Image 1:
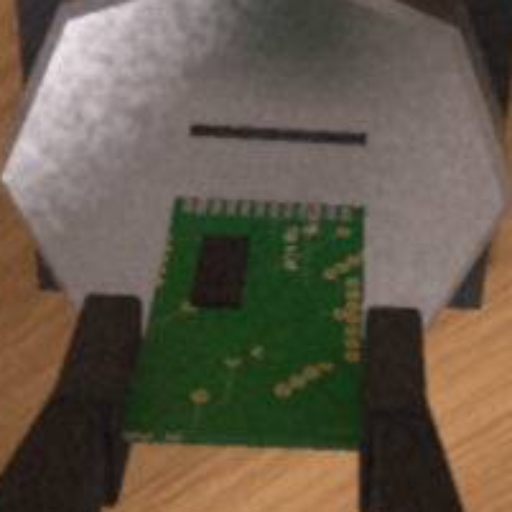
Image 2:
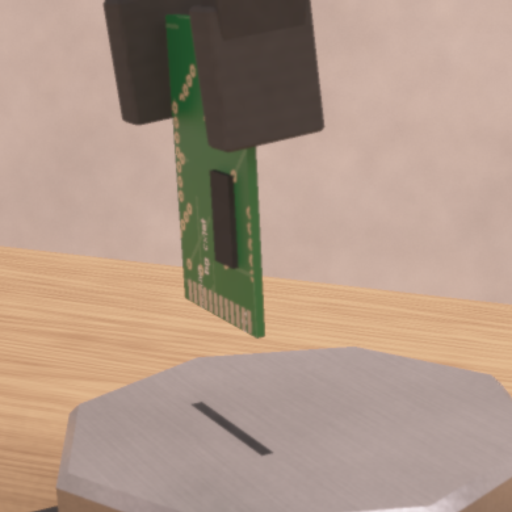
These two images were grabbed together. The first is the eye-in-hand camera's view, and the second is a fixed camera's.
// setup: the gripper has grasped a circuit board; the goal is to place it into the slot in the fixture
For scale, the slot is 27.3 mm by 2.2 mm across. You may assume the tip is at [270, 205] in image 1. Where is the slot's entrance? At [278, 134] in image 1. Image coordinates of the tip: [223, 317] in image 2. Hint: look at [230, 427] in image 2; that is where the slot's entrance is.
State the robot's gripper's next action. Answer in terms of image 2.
It's lined up and straight, so slide it straight in.
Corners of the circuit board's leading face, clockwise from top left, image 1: [175, 195], [365, 205], [364, 214], [176, 204]
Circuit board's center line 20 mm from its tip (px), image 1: [260, 294]
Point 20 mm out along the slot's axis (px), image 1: [269, 210]
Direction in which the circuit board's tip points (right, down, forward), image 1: [-0.03, -0.51, 0.86]
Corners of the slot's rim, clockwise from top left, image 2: [190, 404], [201, 401], [274, 452], [261, 456]
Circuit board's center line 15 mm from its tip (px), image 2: [217, 225]
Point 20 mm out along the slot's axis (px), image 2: [223, 310]
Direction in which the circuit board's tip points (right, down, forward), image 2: [0.05, 0.95, 0.32]
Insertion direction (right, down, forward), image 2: [0.05, 0.95, 0.32]
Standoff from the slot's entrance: 19 mm
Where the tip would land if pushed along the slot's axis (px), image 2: [229, 427]
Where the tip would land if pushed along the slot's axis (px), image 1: [279, 134]

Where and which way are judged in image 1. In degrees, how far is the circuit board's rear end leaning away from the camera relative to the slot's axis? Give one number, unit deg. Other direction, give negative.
0
